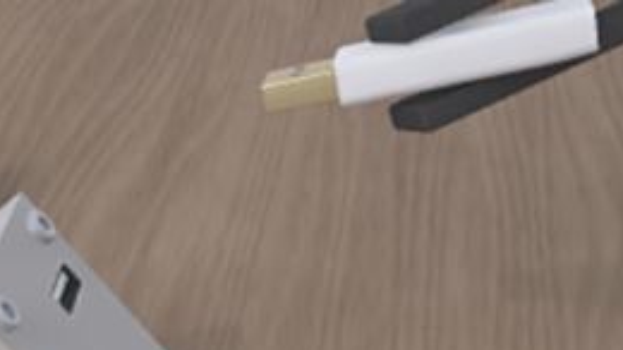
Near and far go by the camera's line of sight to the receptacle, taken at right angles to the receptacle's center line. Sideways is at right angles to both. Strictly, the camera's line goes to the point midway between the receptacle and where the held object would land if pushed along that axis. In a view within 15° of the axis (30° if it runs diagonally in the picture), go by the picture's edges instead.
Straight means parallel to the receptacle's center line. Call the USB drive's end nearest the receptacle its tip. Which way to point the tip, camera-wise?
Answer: Away from the camera.
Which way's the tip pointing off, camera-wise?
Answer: Toward the camera.
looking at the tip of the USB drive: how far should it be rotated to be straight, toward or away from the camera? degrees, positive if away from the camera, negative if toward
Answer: +7°
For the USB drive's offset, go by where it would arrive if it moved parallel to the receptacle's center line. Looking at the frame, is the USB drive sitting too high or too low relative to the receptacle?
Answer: Too high
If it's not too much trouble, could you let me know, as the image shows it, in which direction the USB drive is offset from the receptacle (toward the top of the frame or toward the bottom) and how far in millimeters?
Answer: Toward the top of the frame, 5 mm
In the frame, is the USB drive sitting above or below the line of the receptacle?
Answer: Above
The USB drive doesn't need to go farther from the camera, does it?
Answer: No, it doesn't.
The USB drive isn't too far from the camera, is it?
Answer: Yes, it is.
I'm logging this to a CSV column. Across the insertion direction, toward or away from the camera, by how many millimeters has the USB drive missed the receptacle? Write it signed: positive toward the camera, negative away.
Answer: -16
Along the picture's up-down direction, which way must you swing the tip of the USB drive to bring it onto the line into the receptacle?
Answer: Downward
